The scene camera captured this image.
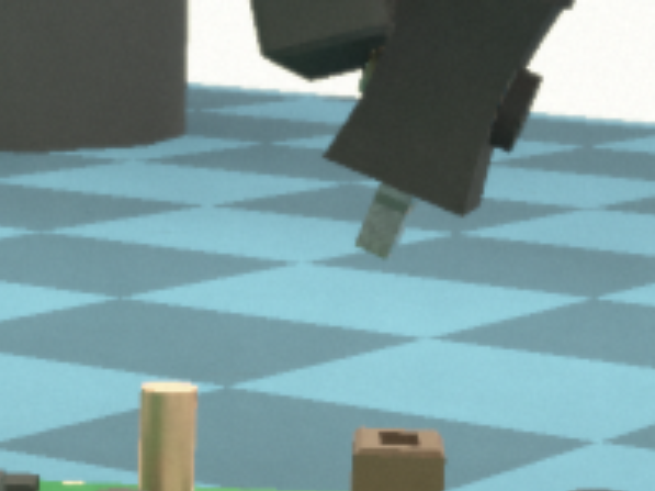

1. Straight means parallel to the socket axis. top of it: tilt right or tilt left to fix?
left
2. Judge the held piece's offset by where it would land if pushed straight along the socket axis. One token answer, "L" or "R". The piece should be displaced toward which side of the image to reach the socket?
R
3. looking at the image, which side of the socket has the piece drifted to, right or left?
left
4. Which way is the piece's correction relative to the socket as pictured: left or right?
Right
